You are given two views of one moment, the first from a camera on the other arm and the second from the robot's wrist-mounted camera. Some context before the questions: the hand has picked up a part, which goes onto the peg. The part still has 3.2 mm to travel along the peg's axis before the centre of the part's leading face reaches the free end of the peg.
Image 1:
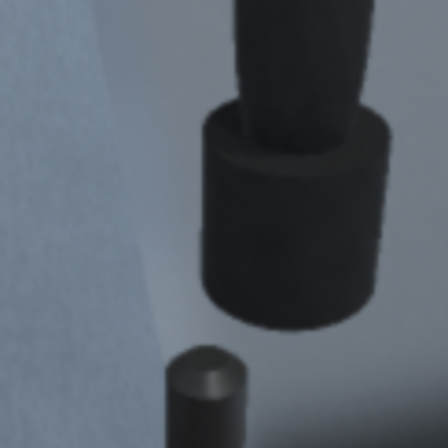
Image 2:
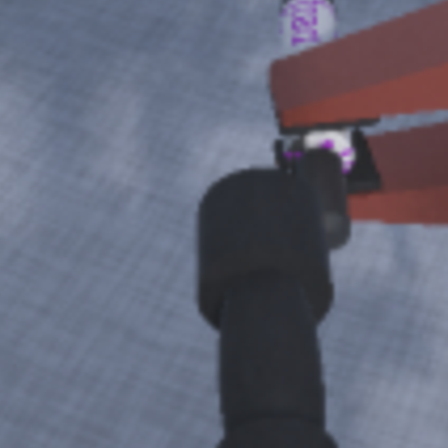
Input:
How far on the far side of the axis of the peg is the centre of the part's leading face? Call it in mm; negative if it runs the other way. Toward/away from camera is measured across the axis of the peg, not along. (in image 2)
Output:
-7.8
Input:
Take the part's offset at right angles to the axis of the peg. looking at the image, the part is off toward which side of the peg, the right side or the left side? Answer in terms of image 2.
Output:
the left side
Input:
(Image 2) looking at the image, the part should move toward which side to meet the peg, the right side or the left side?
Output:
the right side
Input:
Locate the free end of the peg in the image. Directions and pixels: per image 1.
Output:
x=207, y=357
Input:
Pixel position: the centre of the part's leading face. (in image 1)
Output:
x=288, y=279
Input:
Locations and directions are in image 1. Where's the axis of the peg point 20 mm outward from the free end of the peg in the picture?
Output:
x=210, y=175
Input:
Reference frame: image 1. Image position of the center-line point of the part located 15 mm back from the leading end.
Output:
x=296, y=152
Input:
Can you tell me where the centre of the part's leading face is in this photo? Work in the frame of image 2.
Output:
x=259, y=215
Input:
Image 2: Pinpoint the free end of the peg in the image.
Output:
x=325, y=240
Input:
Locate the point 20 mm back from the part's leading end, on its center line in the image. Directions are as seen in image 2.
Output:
x=266, y=310
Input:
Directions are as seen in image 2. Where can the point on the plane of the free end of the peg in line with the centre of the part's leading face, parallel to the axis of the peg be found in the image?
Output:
x=259, y=202
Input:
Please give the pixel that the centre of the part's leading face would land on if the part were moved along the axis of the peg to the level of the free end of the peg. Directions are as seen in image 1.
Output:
x=286, y=304
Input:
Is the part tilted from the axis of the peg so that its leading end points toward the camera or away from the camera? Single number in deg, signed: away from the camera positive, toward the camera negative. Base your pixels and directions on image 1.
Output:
3
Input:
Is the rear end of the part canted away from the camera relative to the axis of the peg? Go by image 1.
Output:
No
